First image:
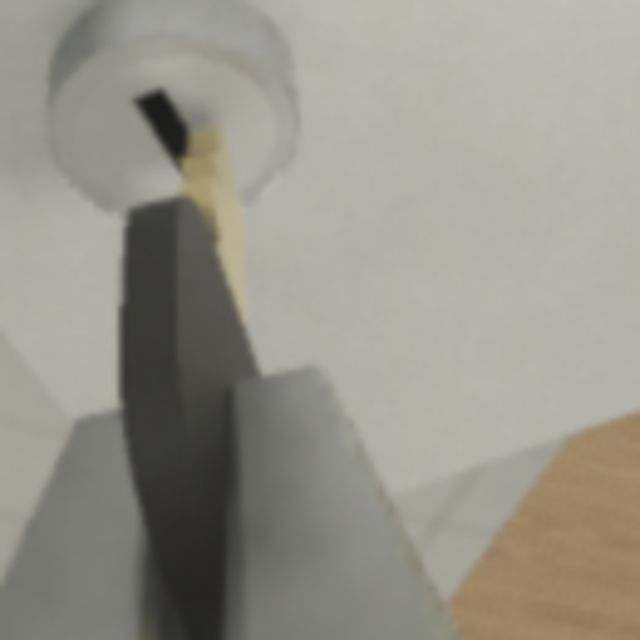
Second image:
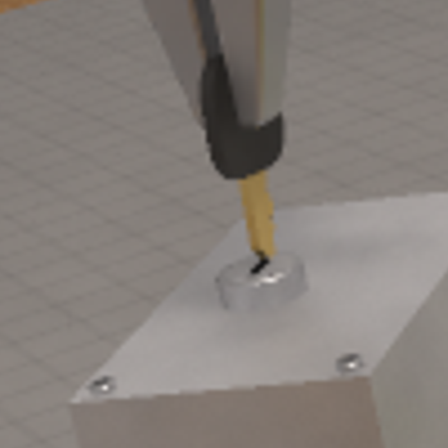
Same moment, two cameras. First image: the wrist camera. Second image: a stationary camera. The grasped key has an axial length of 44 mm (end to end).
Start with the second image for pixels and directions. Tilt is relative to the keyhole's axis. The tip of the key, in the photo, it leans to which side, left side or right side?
left
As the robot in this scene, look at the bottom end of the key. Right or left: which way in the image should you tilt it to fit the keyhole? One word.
right
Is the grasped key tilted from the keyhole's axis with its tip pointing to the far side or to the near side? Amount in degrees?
Near side, 6 degrees
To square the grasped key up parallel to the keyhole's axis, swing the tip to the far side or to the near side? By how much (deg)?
Far side, 6 degrees
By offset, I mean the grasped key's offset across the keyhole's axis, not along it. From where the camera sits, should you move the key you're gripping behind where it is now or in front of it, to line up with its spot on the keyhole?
Behind
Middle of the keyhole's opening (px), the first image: (174, 135)
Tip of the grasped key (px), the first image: (209, 142)
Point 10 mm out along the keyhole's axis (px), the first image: (179, 230)
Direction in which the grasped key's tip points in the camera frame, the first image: [-0.02, -0.49, 0.87]
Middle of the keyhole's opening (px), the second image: (258, 267)
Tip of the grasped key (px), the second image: (268, 257)
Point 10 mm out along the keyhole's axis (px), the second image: (248, 223)
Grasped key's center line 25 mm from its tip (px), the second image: (247, 140)
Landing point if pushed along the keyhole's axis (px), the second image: (270, 266)
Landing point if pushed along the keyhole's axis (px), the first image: (207, 123)
